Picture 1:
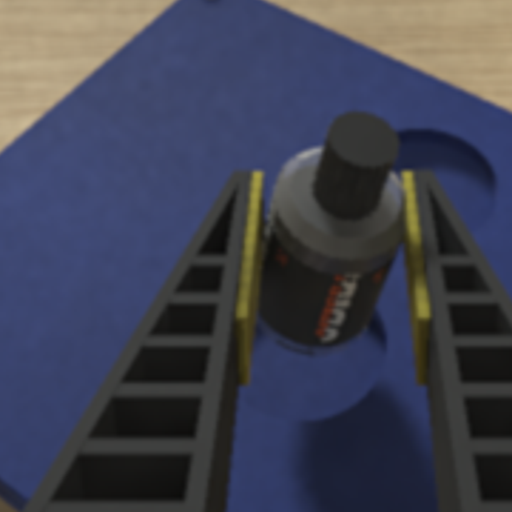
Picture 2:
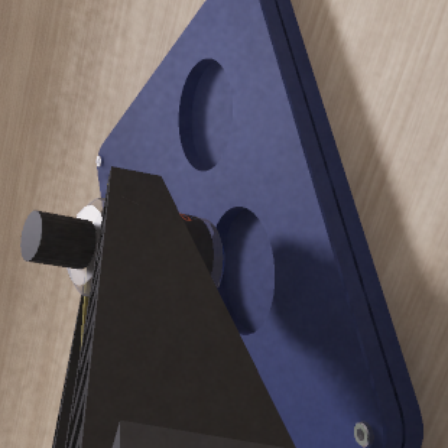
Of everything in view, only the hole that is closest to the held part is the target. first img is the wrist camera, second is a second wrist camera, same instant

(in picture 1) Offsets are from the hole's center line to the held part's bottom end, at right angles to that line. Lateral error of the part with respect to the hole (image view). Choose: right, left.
Right
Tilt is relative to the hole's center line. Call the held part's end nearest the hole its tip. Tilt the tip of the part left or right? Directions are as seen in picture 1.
Right
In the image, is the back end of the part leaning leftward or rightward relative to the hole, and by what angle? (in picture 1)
Rightward, 11°
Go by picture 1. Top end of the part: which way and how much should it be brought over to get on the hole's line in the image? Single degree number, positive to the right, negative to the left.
-11°
